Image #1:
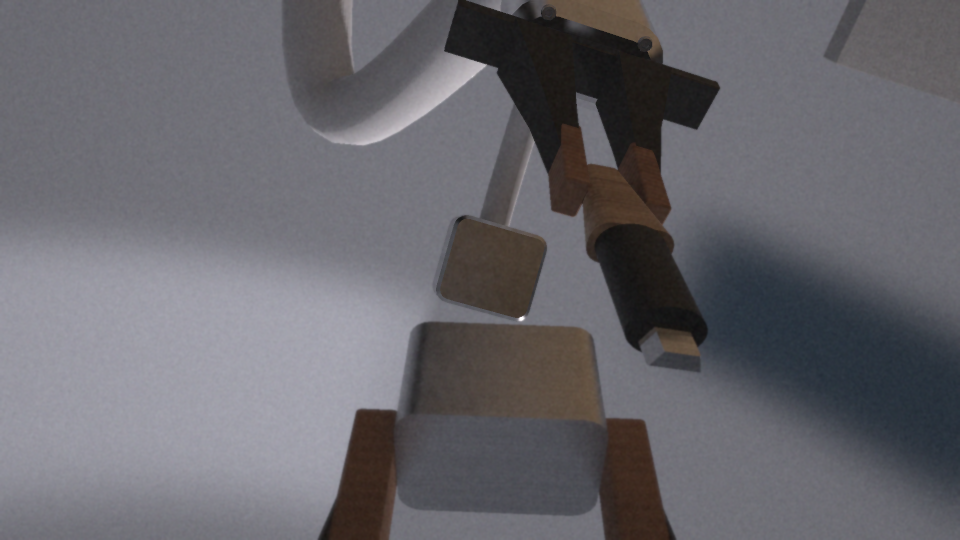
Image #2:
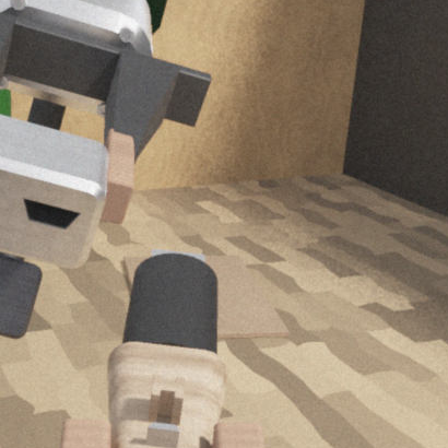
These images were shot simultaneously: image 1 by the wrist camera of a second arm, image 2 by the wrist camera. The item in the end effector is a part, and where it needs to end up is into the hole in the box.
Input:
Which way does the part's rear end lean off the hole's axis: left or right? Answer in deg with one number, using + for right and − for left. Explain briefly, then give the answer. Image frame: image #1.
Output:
Tip at (678, 361)
50 mm back along its center line: (618, 219)
If it were straight, that would be at (637, 218)
The difference has a component of 19.4 px left
At about 4.32 px/mm, that's 19.4 / 4.32 = 4.5 mm
Its rear end leans asin(4.5 / 50) = 5° that way, so its tip points right
Answer: -5

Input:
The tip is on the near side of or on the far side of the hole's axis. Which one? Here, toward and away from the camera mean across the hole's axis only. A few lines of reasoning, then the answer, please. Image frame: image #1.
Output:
Tip at (678, 361), hole at (528, 373)
Gap along the axis ≈ 5.0 mm
Pushed straight in, it lands at (684, 380)
Its miss has a component of 28.4 px to the far side
Scale that way ≈ 4.18 px/mm
Offset = 28.4 / 4.18 = 6.8 mm
Answer: Far side

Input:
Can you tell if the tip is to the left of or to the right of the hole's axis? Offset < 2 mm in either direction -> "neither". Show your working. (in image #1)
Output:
Tip at (678, 361), hole at (528, 373)
Gap along the axis ≈ 5.0 mm
Pushed straight in, it lands at (684, 380)
Its miss has a component of 152.5 px right
Scale that way ≈ 5.77 px/mm
Offset = 152.5 / 5.77 = 26.4 mm
Answer: Right

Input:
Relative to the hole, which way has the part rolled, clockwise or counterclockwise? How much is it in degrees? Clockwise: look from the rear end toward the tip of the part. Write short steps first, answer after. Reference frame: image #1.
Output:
Across its tip, its midline runs from (653, 358) to (703, 365)
Matched to the hole, that would run from (652, 362) to (705, 360)
So it's rolled about 12° counterclockwise
Answer: Counterclockwise, 12 degrees
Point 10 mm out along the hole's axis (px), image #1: (527, 336)
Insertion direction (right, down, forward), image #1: [-0.03, 0.57, -0.82]
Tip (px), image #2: (177, 259)
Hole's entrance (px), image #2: (49, 215)
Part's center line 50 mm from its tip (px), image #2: (162, 421)
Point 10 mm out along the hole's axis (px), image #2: (44, 240)
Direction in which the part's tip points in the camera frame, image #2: [0.09, -0.52, 0.85]
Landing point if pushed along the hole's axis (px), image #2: (176, 247)

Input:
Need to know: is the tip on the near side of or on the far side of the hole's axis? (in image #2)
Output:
Far side

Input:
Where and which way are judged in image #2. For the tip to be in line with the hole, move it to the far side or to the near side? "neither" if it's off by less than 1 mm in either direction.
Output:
Near side

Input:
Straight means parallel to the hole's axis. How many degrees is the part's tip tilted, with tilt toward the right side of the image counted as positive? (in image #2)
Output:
5°
